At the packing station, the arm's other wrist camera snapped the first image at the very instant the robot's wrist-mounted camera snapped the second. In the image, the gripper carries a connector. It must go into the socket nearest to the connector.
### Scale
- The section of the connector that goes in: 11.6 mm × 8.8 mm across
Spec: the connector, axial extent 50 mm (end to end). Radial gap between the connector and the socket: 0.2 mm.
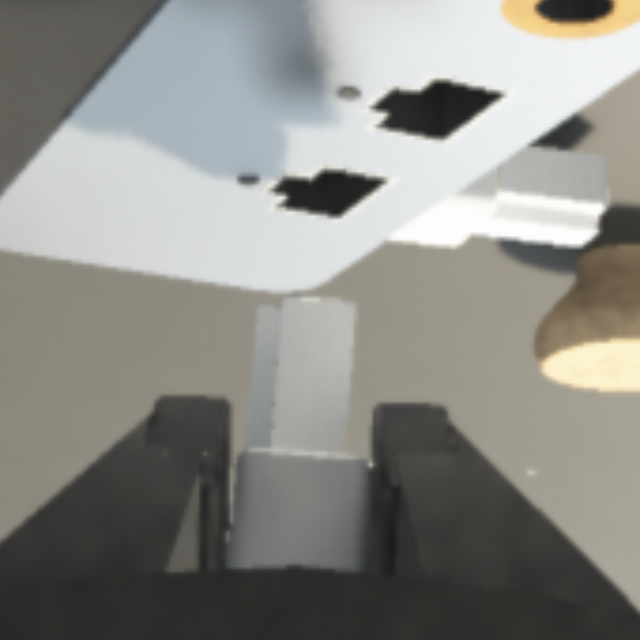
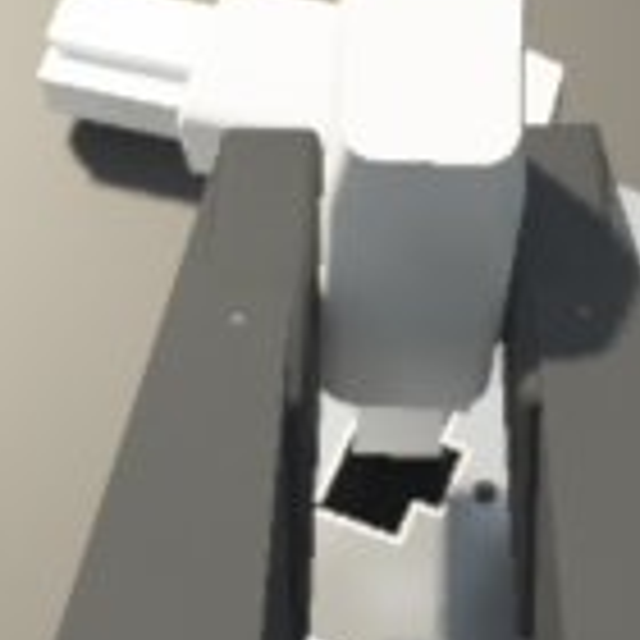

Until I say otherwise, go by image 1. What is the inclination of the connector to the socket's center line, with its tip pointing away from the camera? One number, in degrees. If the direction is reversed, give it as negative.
1
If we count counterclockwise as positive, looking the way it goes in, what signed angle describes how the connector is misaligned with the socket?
21°
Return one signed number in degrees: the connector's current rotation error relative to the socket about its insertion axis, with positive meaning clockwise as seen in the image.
-21
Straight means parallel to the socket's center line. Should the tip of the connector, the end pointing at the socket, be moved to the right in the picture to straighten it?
No
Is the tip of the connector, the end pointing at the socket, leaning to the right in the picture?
Yes
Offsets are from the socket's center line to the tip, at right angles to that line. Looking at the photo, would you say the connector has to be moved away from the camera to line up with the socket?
No
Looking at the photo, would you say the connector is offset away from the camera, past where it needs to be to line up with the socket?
Yes
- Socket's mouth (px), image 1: (331, 193)
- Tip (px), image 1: (316, 317)
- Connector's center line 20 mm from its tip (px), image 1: (299, 526)
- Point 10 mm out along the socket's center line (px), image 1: (330, 293)
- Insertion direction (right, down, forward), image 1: [0.00, -0.96, 0.29]
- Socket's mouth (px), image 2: (387, 456)
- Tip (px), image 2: (399, 383)
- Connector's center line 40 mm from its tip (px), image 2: (425, 132)
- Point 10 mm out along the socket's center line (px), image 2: (384, 405)
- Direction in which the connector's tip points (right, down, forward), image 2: [-0.13, 0.58, 0.81]
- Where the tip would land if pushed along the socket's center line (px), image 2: (402, 446)
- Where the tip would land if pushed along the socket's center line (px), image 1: (318, 196)
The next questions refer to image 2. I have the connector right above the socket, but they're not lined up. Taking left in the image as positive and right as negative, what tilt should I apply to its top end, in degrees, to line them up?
3°
